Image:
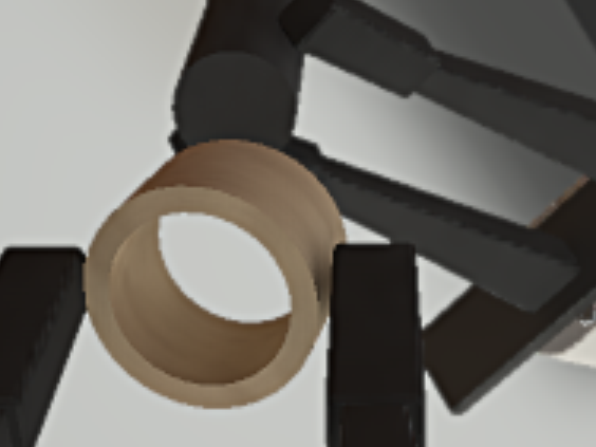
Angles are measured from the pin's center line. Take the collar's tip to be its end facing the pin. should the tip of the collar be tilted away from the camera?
no
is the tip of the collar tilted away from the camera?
yes
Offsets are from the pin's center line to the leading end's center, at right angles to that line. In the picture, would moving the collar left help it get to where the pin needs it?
Yes
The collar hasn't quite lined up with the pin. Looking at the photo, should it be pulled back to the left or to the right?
It should be pulled back to the left.
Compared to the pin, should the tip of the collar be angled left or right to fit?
Left.
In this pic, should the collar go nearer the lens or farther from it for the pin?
Nearer
